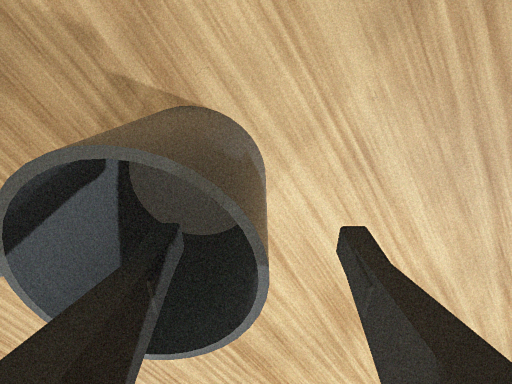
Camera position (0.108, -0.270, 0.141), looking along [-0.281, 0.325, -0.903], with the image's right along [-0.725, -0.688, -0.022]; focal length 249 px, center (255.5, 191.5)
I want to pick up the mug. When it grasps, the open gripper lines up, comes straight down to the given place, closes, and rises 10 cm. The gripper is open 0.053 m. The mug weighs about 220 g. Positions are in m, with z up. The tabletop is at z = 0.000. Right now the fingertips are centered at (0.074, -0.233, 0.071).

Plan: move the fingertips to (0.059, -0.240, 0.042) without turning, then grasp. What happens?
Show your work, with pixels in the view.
Open fingertips: (236, 209) and (353, 211)
Their height above the table: 0.042 m
Way in: clear.
The fingers overlap it by 0.040 m from their tips.
Width at the pads: 0.004 m
Once gripped, the pads press on it head-on.
Weight: about 220 g
Center of mass: (168, 206), 0.046 m horizontally from the middle of where it's gripped
The pads can hold that.
Answer: It's held firmly, and lifts cleanly.

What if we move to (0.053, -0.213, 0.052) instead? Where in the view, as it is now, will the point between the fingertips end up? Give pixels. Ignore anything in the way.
(261, 266)
